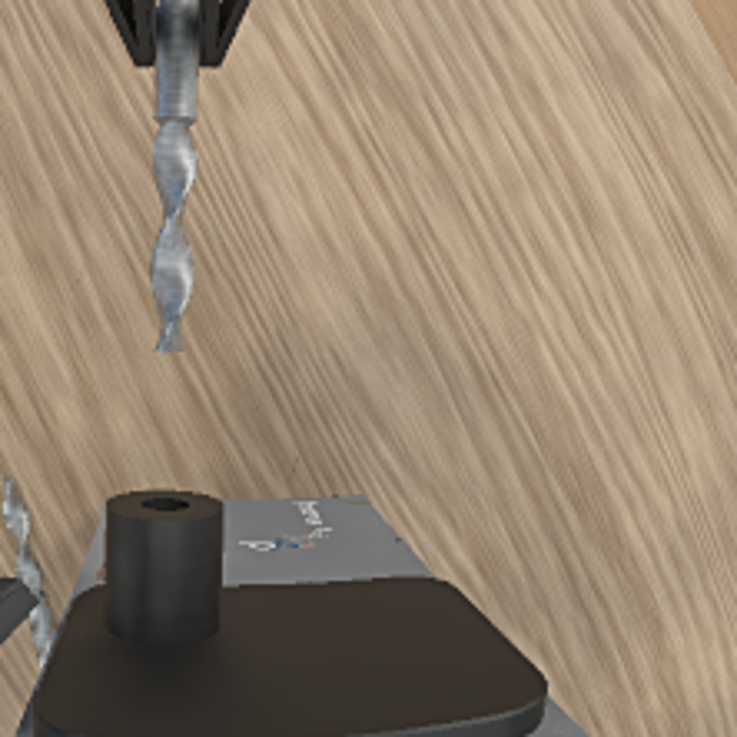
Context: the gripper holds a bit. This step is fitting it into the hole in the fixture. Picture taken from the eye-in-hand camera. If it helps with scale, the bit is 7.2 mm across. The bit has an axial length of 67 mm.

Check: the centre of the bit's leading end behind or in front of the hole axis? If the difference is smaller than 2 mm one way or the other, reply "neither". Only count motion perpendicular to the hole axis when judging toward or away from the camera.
neither
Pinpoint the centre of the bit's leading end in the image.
x=169, y=351
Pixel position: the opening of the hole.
x=165, y=504
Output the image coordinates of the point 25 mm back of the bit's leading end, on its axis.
x=173, y=196
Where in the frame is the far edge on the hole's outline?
x=165, y=498
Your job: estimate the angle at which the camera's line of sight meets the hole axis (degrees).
74
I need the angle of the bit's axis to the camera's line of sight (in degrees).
85
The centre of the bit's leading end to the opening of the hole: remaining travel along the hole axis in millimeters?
26 mm
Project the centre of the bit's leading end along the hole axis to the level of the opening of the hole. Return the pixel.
x=166, y=504
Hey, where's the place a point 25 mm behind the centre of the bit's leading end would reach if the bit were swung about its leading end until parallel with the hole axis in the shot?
x=173, y=196
